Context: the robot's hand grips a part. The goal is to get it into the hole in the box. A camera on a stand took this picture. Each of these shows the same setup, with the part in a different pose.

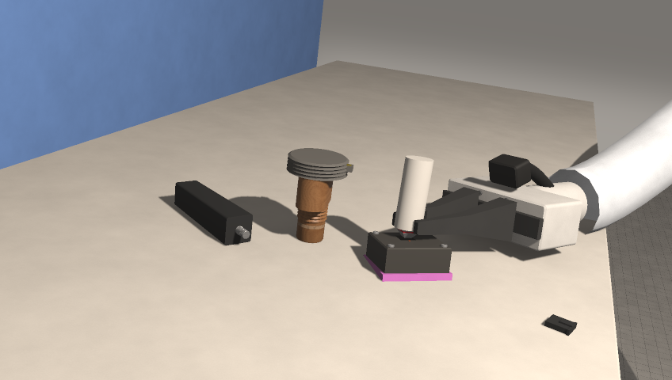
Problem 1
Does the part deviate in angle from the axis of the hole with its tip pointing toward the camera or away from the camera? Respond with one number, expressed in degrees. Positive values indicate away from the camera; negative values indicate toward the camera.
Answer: 0.5
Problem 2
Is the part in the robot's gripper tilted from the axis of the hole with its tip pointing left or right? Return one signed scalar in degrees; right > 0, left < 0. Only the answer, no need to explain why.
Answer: -3.4
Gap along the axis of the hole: 0.000 m

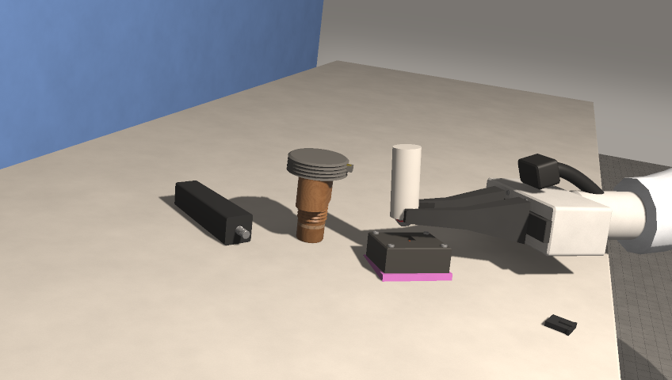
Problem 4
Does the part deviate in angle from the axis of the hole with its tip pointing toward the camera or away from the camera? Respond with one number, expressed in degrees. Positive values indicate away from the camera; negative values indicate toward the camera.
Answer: 4.0
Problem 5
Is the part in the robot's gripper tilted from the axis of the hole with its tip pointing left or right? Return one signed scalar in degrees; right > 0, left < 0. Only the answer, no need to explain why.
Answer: 3.5
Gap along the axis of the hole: 0.010 m

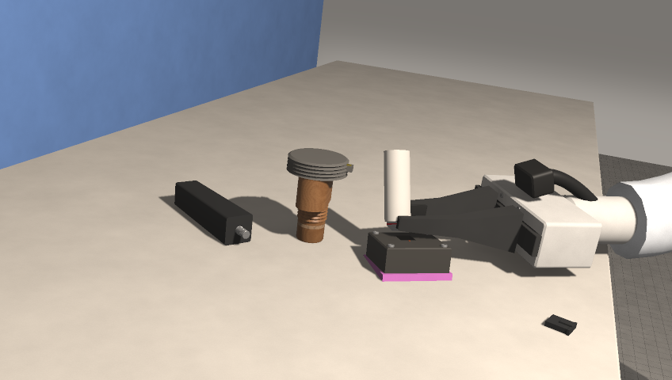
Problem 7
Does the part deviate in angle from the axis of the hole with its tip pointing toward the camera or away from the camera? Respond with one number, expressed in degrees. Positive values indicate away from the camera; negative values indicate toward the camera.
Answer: -15.2
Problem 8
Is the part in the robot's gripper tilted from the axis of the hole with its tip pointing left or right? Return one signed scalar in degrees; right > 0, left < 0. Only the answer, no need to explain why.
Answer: 6.9
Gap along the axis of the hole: 0.004 m

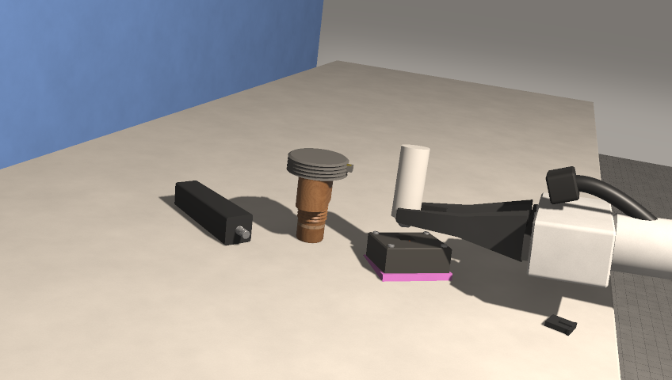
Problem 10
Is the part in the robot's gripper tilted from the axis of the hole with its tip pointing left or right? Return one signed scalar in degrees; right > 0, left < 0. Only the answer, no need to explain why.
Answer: -2.3
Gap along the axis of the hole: 0.010 m

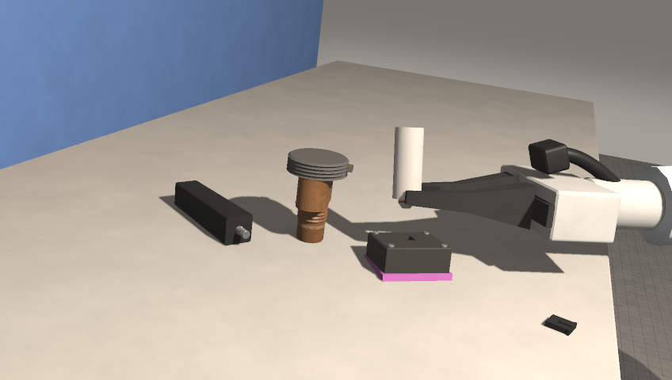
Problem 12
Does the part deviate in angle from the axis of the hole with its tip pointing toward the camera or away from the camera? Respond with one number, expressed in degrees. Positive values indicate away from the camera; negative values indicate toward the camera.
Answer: -5.9
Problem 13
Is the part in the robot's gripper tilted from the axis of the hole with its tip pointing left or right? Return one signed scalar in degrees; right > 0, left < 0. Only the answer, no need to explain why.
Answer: 3.8
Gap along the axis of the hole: 0.026 m

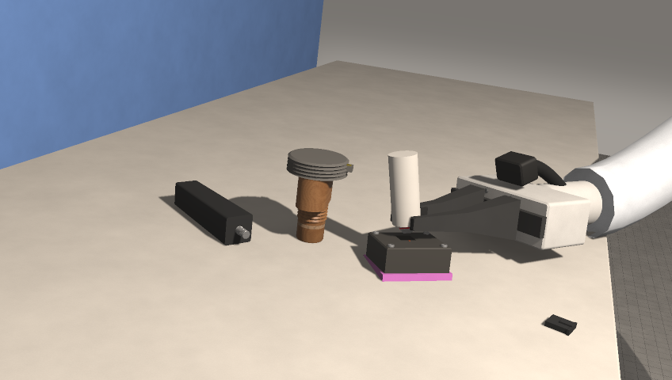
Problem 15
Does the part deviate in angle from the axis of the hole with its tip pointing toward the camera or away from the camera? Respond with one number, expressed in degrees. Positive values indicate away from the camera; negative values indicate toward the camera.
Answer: 5.9
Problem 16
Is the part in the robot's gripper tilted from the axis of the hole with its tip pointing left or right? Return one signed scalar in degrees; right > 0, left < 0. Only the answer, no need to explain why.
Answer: 8.7
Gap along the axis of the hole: 0.005 m
